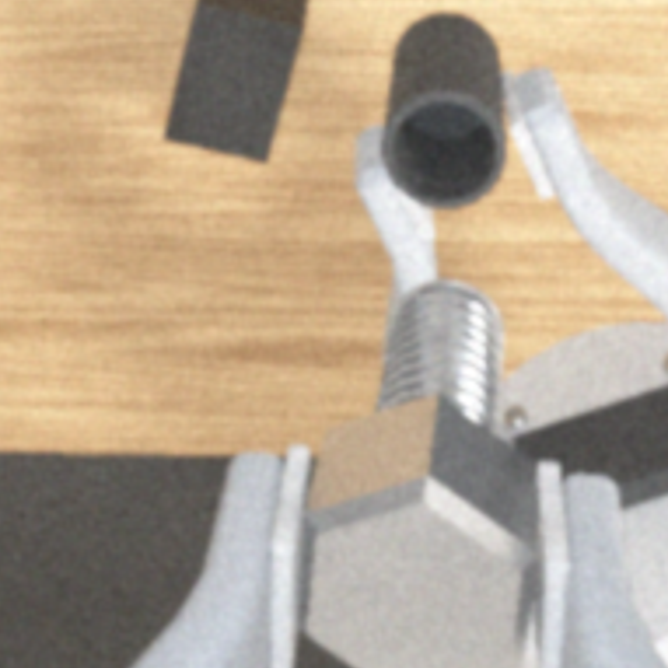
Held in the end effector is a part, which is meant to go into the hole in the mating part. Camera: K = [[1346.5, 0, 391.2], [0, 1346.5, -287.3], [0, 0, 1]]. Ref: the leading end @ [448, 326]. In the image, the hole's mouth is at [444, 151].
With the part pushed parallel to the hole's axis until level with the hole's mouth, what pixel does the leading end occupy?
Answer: [449, 232]

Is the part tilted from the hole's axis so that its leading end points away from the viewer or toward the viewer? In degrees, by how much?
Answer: Toward, 4 degrees

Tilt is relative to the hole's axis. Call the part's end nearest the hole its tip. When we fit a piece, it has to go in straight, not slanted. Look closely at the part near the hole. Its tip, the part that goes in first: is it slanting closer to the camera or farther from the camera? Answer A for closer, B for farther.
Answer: A

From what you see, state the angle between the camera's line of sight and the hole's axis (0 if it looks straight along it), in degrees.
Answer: 26 degrees

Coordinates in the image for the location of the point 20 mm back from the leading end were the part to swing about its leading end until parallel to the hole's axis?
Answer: [446, 421]

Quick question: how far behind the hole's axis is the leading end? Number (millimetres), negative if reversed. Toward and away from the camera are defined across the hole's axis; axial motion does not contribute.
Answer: 13

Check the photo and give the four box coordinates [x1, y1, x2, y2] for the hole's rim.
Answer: [391, 101, 497, 201]

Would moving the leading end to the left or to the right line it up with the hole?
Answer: Left

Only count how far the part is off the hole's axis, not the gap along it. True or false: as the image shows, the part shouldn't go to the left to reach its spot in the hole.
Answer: False

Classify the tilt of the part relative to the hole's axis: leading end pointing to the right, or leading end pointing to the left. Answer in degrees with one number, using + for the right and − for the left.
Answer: 4

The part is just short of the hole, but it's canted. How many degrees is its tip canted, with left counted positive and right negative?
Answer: -4°

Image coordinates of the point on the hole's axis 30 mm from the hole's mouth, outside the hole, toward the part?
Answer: [441, 254]

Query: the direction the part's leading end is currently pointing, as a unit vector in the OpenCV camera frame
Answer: [0.12, -0.20, 0.97]

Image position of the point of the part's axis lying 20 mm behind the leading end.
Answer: [435, 429]
